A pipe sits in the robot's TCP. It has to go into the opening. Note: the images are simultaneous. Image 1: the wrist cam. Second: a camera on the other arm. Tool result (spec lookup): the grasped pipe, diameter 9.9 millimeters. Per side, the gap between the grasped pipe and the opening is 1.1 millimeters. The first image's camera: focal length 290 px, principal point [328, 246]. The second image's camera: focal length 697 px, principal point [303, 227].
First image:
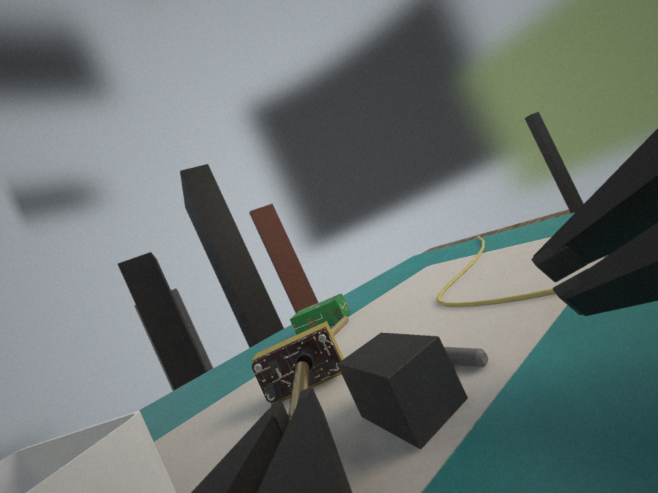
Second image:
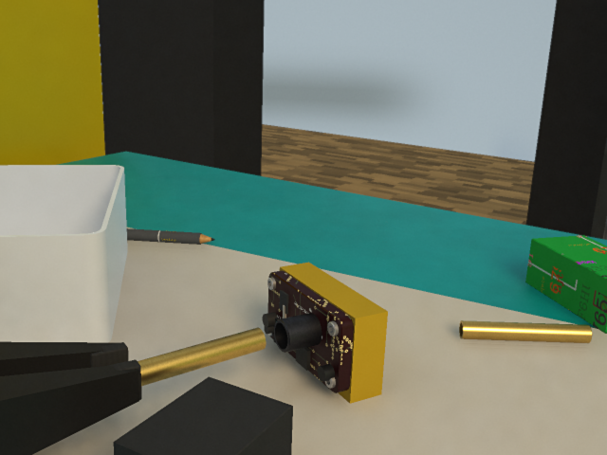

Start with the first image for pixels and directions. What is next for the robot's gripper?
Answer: Tilt the pipe's back end 4 degrees to the left, pivoting on its tip. Then guide it straight in.

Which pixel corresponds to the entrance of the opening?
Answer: [304, 363]

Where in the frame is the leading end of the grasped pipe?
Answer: [302, 368]

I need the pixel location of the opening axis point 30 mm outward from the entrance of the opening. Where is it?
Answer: [299, 381]

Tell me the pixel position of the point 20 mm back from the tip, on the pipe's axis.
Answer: [301, 380]

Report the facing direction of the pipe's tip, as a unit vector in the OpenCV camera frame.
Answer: [-0.05, 0.02, 1.00]

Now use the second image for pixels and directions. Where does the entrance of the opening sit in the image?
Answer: [281, 336]

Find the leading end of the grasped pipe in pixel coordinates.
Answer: [260, 338]

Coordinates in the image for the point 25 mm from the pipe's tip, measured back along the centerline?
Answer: [208, 353]

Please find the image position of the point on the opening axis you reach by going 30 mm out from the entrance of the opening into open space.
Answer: [219, 349]

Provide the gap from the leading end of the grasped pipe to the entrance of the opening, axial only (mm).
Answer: 10

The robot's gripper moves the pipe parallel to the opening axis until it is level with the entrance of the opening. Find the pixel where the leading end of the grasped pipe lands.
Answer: [281, 334]

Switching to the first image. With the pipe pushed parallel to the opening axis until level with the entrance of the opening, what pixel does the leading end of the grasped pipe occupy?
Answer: [303, 362]
